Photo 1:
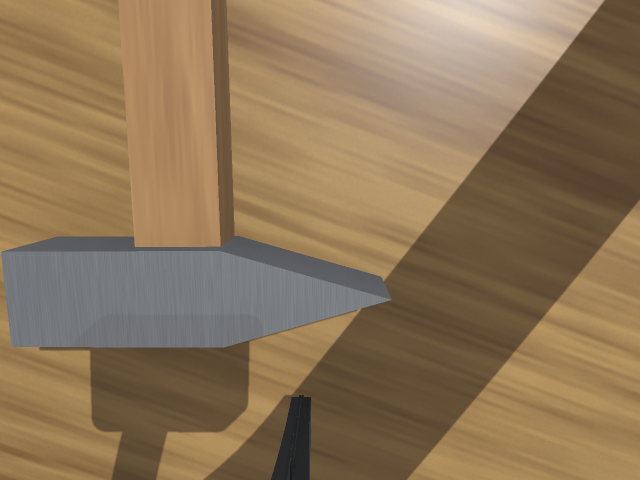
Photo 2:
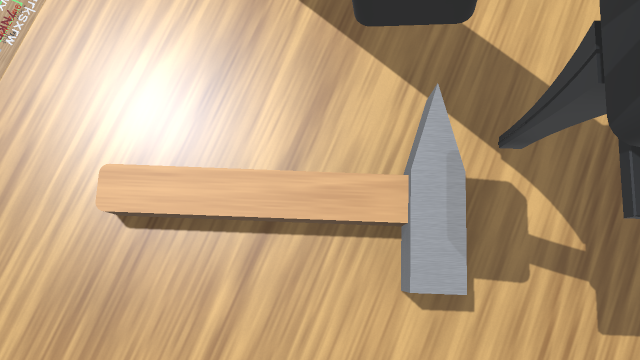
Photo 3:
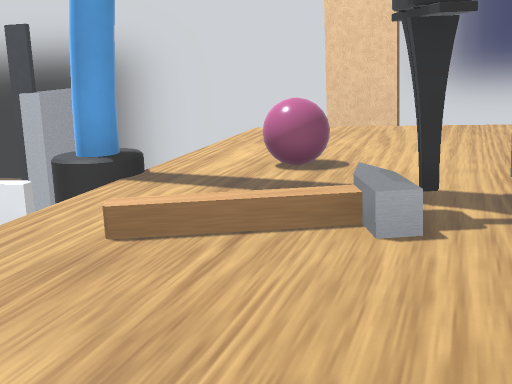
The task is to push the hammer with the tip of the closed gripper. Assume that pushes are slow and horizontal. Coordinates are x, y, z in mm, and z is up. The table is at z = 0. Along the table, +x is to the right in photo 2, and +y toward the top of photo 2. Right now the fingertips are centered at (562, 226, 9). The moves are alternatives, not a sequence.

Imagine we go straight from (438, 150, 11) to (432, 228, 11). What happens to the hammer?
It slides, and turns clockwise by about 30° (seen from above).

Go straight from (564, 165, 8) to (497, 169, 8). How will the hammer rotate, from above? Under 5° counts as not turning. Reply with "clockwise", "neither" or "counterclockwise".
clockwise

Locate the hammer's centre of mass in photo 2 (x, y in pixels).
(416, 207)

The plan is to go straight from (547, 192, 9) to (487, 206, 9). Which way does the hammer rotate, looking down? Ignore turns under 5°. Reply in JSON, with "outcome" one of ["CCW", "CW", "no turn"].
{"outcome": "CCW"}

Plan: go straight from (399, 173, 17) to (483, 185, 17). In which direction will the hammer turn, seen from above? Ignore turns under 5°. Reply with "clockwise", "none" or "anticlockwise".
clockwise

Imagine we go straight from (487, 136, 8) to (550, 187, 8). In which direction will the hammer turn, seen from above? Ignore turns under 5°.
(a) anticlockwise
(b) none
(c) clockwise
a

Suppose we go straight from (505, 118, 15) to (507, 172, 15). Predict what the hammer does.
It slides along with almost no turn.

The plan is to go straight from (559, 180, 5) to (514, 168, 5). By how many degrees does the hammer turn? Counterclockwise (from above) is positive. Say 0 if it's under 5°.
-21

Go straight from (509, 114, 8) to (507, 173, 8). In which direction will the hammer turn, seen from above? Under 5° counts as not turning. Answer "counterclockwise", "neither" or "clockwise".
neither

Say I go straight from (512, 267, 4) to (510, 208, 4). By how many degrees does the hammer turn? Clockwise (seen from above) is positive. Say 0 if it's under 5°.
15

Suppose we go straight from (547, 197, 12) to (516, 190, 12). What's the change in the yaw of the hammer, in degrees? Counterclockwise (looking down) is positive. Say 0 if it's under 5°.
0

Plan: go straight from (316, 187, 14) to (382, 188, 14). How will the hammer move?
It slides along with almost no turn.

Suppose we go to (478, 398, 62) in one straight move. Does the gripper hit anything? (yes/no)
no

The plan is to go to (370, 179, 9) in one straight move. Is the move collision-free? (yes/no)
no
